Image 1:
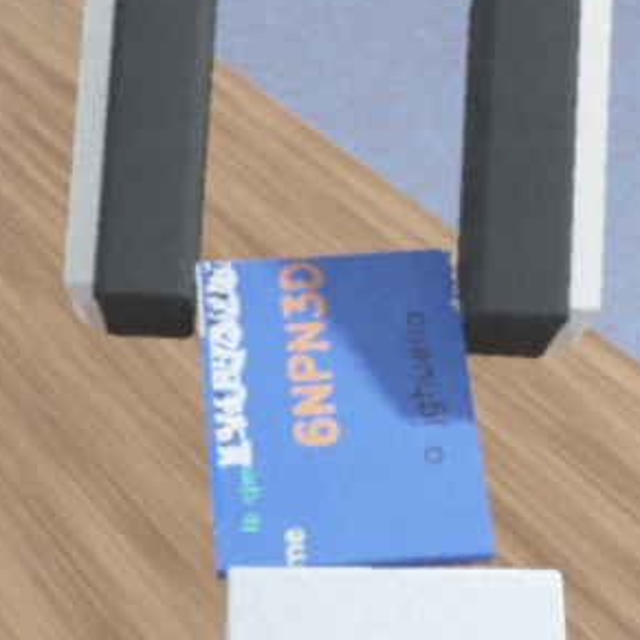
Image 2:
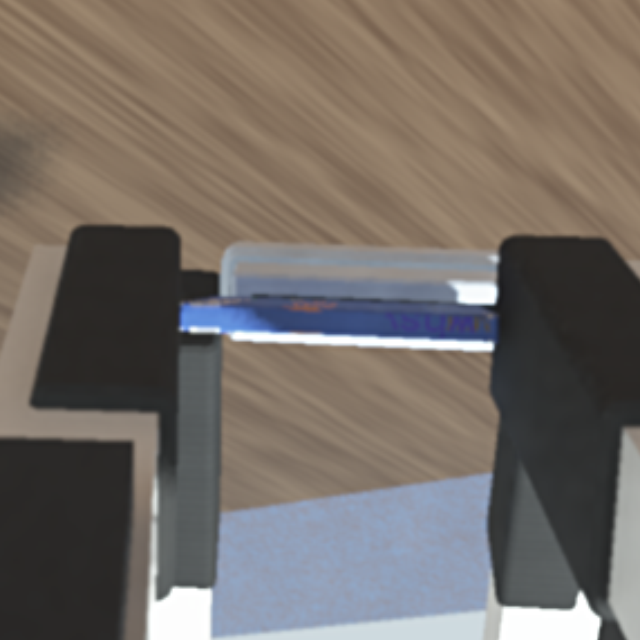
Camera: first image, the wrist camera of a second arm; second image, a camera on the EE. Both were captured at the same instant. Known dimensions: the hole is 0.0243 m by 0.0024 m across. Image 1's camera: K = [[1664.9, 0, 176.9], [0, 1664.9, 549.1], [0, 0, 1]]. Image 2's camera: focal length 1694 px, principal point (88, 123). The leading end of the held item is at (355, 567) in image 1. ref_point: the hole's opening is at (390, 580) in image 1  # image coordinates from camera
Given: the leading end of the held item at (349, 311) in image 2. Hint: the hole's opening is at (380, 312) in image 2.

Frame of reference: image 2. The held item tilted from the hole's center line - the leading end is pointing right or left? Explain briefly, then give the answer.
Leading end at (349, 311)
30 mm back along its center line: (336, 322)
If it were straight, that would be at (366, 353)
The difference has a component of 29.1 px left
At about 13.14 px/mm, that's 29.1 / 13.14 = 2.2 mm
Its back end leans asin(2.2 / 30) = 4° that way, so its leading end points right
Answer: Right

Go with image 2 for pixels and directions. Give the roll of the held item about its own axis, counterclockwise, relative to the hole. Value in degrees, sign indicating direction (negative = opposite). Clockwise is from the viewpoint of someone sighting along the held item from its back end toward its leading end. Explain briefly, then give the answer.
Across its leading end, its midline runs from (348, 323) to (349, 300)
Matched to the hole, that would run from (348, 323) to (349, 300)
So it's rolled about 0°
Answer: 0

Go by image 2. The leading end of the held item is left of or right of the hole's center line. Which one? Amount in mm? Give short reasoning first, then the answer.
Leading end at (349, 311), hole at (380, 312)
Gap along the axis ≈ 1.1 mm
Pushed straight in, it lands at (348, 310)
Its miss has a component of 31.7 px left
Scale that way ≈ 10.65 px/mm
Offset = 31.7 / 10.65 = 3.0 mm
Answer: Left, 3.0 mm

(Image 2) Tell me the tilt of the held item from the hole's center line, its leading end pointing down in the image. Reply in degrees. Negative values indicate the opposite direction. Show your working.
Leading end at (349, 311)
30 mm back along its center line: (336, 322)
If it were straight, that would be at (366, 353)
The difference has a component of 30.5 px up in the image
At about 13.04 px/mm, that's 30.5 / 13.04 = 2.3 mm
Its back end leans asin(2.3 / 30) = 4° that way, so its leading end points down in the image
Answer: 4
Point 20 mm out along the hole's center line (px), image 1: (385, 371)
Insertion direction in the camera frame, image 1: [-0.02, 0.94, -0.35]
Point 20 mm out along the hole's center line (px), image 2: (395, 337)
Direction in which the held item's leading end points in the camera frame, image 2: [0.18, 0.08, 0.98]
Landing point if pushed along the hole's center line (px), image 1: (355, 579)

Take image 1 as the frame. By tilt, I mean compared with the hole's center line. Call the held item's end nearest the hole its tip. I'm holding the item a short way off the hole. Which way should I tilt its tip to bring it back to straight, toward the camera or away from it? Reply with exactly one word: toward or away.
away

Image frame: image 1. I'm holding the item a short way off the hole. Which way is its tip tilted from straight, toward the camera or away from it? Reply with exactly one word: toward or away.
toward
